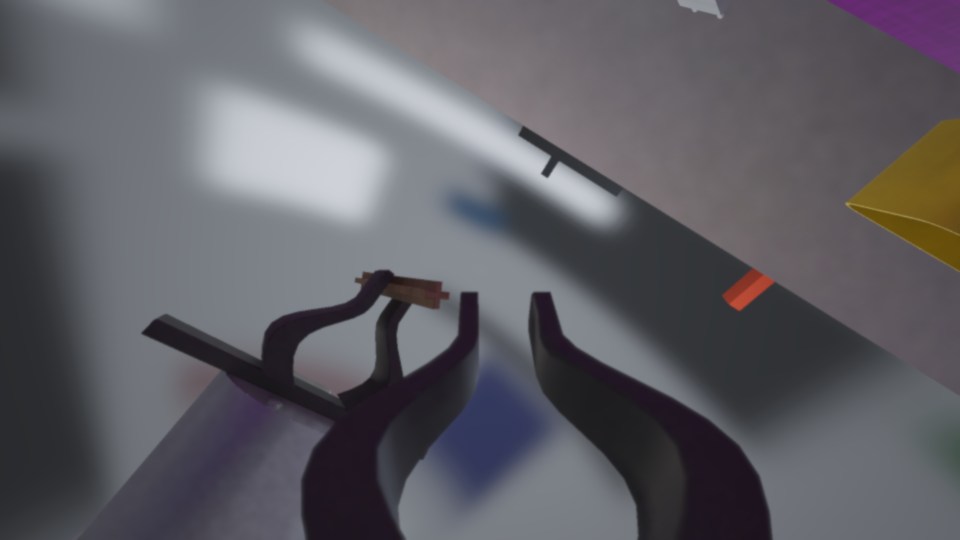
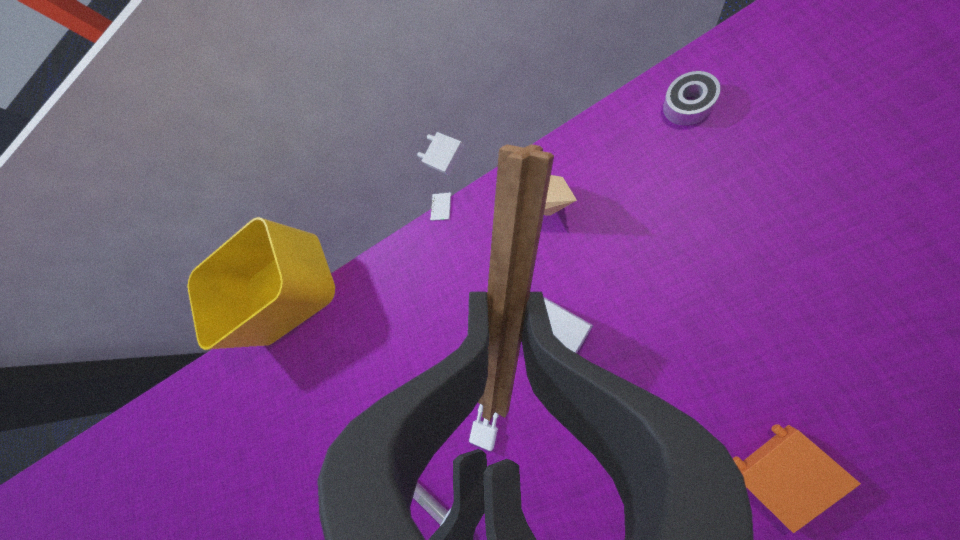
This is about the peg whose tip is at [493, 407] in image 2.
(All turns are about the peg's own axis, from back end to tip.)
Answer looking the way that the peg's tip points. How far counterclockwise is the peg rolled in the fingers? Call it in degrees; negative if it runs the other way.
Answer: -31
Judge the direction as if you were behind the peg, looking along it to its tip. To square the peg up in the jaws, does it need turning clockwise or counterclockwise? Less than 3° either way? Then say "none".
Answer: Counterclockwise
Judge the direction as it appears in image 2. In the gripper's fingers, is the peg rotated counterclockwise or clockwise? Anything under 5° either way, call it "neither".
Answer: Clockwise
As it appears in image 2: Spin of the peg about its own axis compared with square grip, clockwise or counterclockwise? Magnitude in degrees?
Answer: Clockwise, 31°
